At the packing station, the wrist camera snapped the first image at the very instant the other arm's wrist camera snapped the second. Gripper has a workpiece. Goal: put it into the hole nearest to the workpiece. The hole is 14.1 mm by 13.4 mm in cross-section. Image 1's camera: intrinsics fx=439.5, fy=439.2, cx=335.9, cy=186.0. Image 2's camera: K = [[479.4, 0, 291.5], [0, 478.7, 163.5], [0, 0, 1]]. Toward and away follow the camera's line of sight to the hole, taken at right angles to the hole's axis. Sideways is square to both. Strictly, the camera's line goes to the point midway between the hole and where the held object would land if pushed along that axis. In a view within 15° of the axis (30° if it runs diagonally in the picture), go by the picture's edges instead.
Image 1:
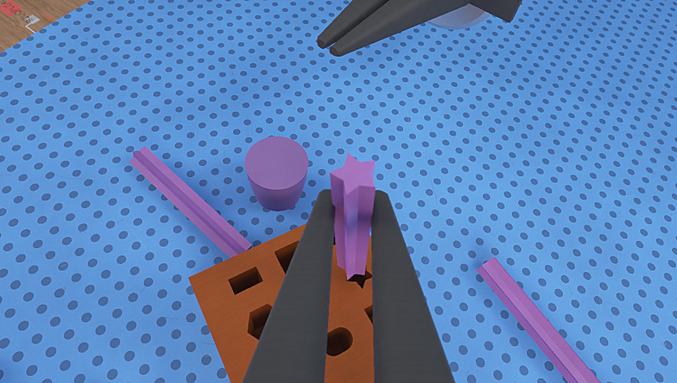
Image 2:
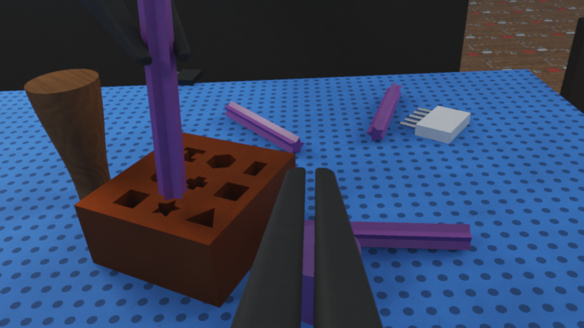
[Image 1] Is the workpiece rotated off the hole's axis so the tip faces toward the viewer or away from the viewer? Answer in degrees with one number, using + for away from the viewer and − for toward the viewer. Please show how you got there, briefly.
Tip at (352, 265)
50 mm back along its center line: (353, 228)
If it were straight, that would be at (369, 219)
The difference has a component of 13.2 px toward the viewer
At about 2.46 px/mm, that's 13.2 / 2.46 = 5.4 mm
Its tail end leans asin(5.4 / 50) = 6° that way, so its tip points away from the viewer
So: 6

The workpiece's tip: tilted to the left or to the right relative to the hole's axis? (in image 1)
Right
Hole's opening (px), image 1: (359, 274)
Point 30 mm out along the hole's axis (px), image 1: (369, 251)
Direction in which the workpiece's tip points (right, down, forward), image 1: [0.03, 0.44, 0.90]
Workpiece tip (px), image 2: (173, 194)
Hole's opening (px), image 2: (166, 208)
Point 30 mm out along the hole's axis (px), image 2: (154, 154)
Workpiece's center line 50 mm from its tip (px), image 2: (163, 92)
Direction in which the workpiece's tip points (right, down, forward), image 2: [-0.01, 0.92, 0.39]
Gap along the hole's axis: 6.9 mm
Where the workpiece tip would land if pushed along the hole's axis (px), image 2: (175, 206)
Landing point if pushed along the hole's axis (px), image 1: (350, 270)
